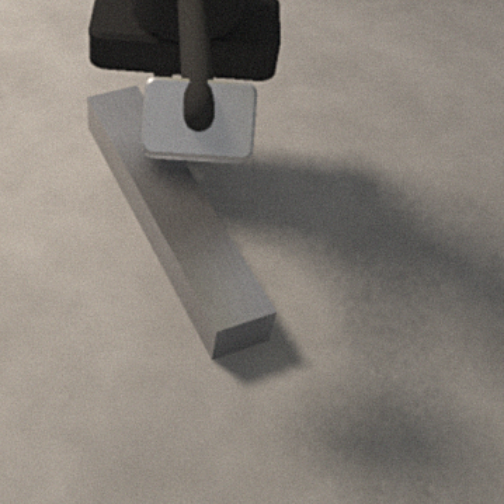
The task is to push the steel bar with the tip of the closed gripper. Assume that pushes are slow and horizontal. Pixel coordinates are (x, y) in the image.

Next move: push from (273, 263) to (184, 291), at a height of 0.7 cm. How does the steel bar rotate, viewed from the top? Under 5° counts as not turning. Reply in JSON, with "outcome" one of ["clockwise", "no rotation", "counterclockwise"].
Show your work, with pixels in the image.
In the image, it goes mostly left.
The center of mass is at (170, 208). Projected to the push's height, it's at (169, 215).
The push's line passes below the center of mass.
Pushing left, below the center of mass, turns it clockwise.
Answer: {"outcome": "clockwise"}
